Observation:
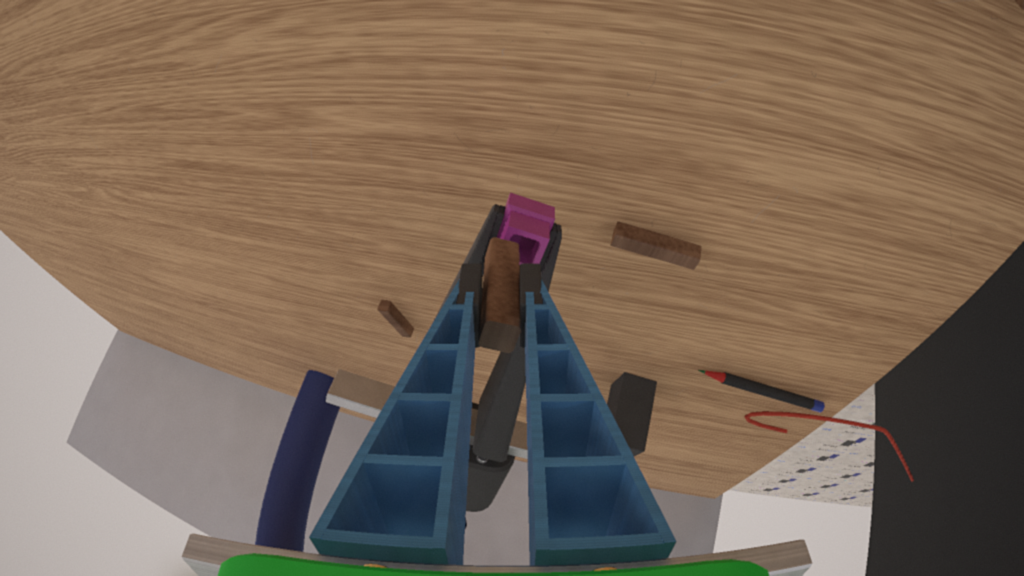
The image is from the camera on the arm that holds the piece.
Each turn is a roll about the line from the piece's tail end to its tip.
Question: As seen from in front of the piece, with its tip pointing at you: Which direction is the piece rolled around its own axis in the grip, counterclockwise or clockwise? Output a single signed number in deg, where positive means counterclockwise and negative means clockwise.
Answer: 15.9
